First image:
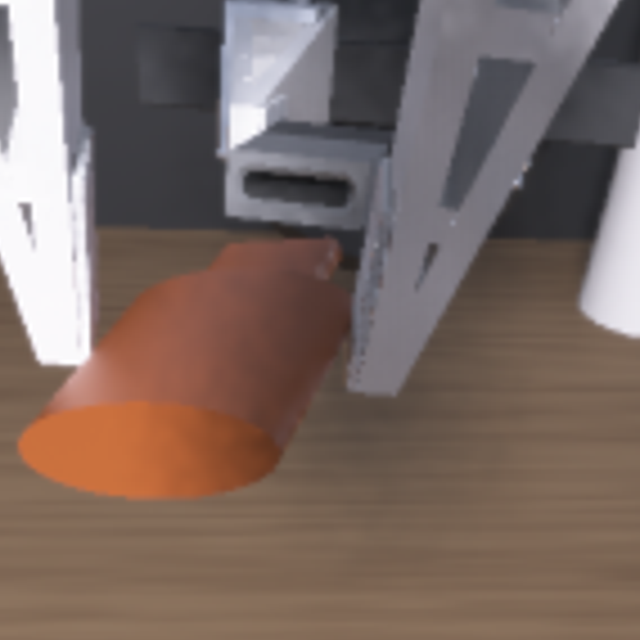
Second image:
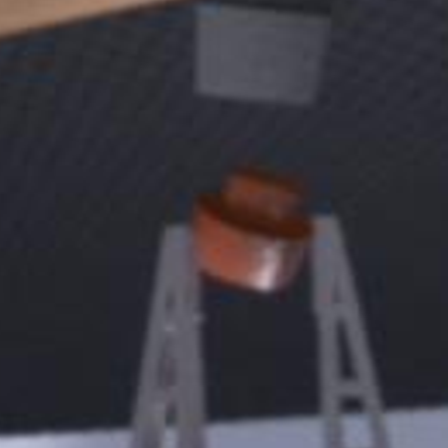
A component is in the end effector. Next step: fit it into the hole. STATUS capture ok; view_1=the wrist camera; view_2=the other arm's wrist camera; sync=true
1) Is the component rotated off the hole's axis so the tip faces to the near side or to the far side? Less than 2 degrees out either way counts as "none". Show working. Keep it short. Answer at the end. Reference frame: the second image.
Tip at (266,178)
30 mm back along its center line: (246,243)
If it were straight, that would be at (254,267)
The difference has a component of 22.0 px to the far side
At about 4.11 px/mm, that's 22.0 / 4.11 = 5.4 mm
Its tail end leans asin(5.4 / 30) = 10° that way, so its tip points to the near side
=> near side
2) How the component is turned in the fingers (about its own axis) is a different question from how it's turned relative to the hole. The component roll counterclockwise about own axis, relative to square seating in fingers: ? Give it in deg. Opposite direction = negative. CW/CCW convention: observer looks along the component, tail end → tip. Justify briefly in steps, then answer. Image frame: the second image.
Across its tip, its midline runs from (232,168) to (300,188)
Square in the fingers, that would run from (231,176) to (301,180)
So it's rolled about 14° counterclockwise
=> 14
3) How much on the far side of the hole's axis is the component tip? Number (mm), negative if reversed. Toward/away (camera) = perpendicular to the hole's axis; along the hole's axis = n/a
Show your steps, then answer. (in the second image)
The second image: tip at (266,178), hole at (255,80)
The first image: tip at (282,252), hole at (295,190)
Let g be the gap along the axis, d the offset away from the second image's camera, and s the offset to the right in the second image
s ≈ 3.6 mm
In the second image it looks 15.8 mm out along the axis: 0.68 g - 0.73 d + 0.01 s = 15.8
In the first image it looks 4.4 mm out along the axis: 0.23 g + 0.6 d - 0.76 s = 4.4
Solving: g = 25.5 mm, d = 2.1 mm
=> 2.1
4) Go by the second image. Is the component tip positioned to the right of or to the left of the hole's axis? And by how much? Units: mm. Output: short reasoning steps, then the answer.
Tip at (266,178), hole at (255,80)
Gap along the axis ≈ 25.4 mm
Pushed straight in, it lands at (281,72)
Its miss has a component of 24.4 px right
Scale that way ≈ 6.73 px/mm
Offset = 24.4 / 6.73 = 3.6 mm
=> right, 3.6 mm
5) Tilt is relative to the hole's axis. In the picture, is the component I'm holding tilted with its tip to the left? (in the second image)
No
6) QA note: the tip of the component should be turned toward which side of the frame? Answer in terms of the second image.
Left
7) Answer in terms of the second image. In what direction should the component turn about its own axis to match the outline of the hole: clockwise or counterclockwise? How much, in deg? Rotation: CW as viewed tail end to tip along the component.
clockwise, 10 degrees
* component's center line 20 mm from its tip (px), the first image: (225,334)
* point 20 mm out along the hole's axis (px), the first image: (260,219)
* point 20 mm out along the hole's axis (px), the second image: (247,165)
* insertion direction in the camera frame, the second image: [0.10, -0.37, -0.92]
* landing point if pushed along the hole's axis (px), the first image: (323,210)
